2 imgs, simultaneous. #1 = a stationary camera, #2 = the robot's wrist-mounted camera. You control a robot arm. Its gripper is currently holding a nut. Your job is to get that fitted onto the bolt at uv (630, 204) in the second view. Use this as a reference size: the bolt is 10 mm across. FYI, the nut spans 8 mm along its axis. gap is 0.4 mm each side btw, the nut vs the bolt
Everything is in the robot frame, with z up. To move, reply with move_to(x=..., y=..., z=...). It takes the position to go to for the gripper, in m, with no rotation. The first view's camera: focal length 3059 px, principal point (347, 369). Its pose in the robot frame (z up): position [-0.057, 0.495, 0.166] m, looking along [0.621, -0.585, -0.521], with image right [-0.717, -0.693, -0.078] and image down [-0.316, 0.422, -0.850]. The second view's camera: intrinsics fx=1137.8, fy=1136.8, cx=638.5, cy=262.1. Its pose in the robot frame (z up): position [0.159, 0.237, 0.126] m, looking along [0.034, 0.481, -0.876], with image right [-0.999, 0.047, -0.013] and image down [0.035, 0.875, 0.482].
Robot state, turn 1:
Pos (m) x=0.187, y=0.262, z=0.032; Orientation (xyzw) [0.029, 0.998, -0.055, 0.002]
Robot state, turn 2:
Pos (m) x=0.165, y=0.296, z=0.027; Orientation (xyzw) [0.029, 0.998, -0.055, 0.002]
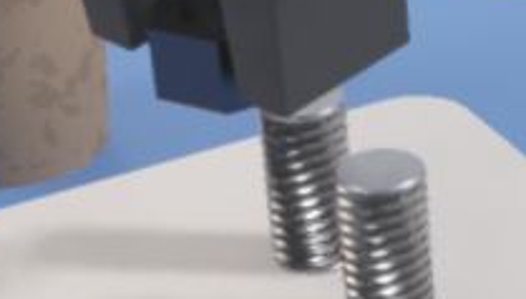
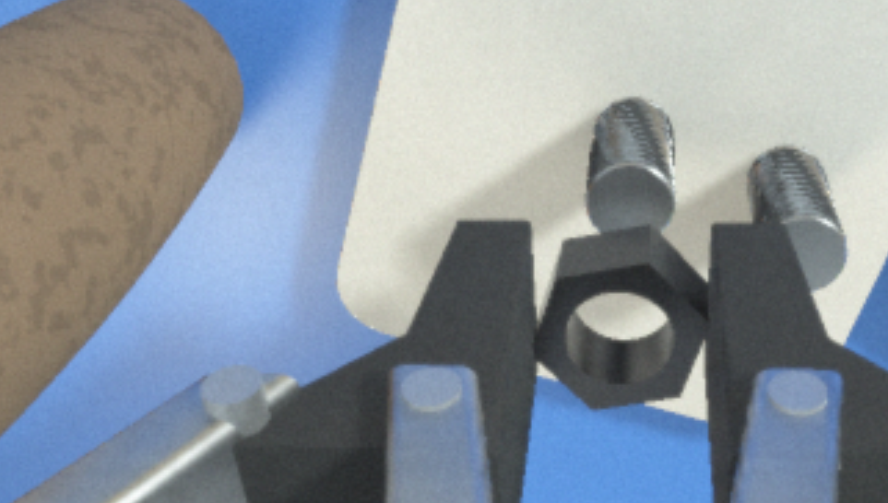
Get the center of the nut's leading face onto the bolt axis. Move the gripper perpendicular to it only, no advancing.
move_to(x=0.164, y=0.288, z=0.027)
